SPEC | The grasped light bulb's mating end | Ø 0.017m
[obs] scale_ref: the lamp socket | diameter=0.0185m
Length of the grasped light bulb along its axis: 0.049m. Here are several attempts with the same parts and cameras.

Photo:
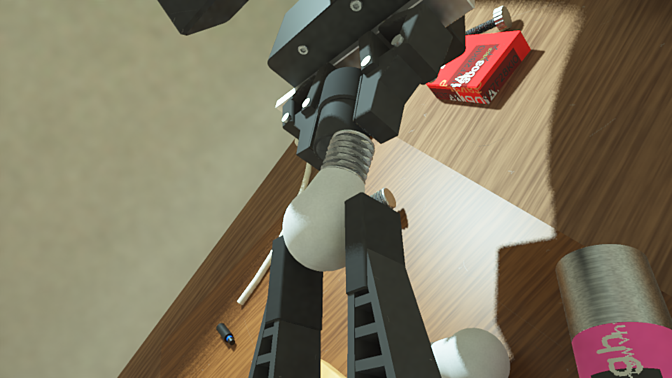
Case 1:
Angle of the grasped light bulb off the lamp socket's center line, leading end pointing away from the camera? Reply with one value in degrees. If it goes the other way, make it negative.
-5
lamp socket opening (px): [340, 152]
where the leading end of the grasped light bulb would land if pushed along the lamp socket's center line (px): [354, 140]
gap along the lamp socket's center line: 1 mm

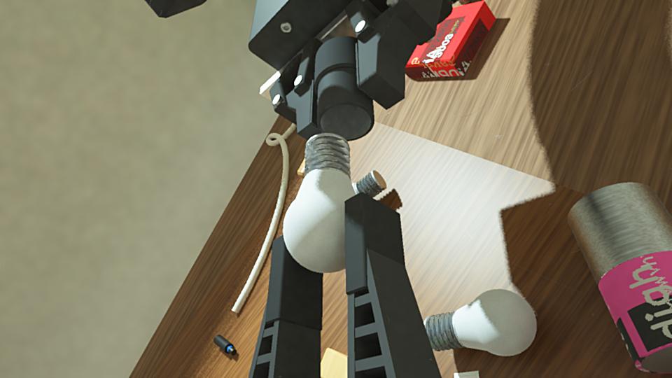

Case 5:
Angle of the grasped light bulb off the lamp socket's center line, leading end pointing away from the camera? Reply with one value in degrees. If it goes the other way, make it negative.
0
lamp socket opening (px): [345, 123]
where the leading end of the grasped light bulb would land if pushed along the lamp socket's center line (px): [327, 135]
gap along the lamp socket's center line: 6 mm

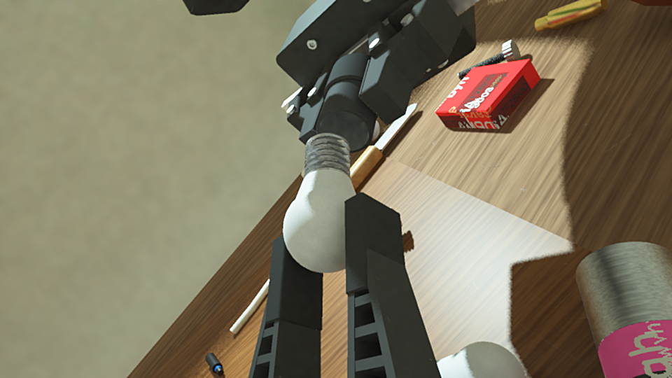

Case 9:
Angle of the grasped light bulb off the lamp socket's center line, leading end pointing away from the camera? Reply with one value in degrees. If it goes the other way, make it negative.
-5
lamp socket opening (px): [344, 132]
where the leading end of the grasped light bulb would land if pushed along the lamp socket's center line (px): [329, 141]
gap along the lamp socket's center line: 3 mm

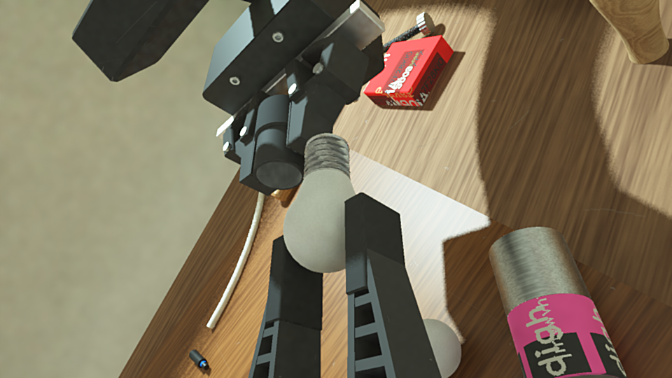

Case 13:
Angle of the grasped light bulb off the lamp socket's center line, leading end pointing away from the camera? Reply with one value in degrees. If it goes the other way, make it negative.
0
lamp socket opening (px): [279, 175]
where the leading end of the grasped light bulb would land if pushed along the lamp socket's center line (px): [327, 146]
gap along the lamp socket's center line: 0 mm

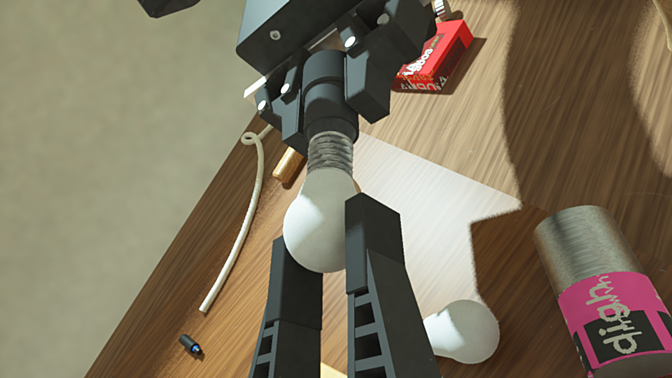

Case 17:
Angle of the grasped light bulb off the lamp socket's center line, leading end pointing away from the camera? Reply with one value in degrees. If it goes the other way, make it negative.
-2
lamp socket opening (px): [331, 134]
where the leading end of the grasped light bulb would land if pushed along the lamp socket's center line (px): [331, 134]
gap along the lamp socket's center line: 5 mm

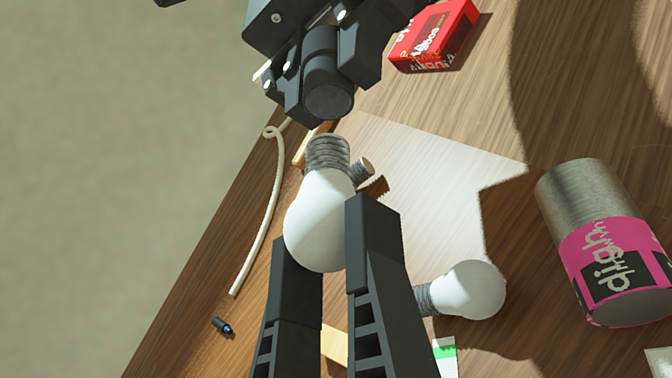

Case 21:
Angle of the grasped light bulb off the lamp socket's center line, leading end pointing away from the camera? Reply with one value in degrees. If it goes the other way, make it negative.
0
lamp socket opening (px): [328, 103]
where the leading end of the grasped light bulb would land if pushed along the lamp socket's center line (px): [328, 103]
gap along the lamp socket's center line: 23 mm

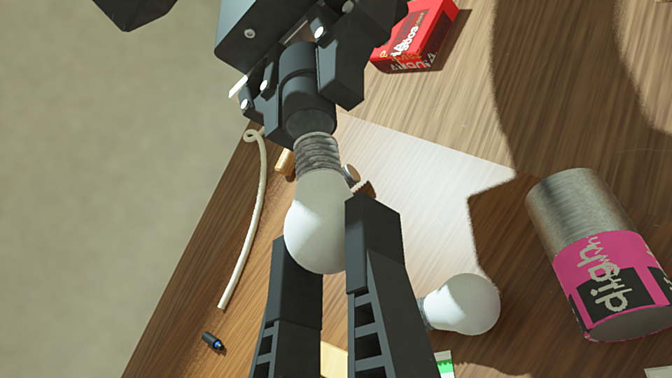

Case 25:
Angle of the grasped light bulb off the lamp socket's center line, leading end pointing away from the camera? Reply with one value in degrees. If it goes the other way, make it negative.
-2
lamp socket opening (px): [310, 126]
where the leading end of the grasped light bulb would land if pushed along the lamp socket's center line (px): [314, 123]
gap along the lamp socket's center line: 11 mm

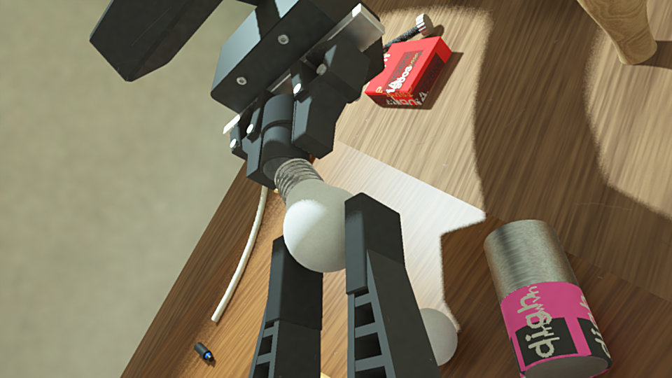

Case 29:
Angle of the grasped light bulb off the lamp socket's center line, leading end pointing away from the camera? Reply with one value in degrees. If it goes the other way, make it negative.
25
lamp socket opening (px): [284, 170]
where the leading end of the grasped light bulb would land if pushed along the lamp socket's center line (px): [296, 151]
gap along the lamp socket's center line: 12 mm
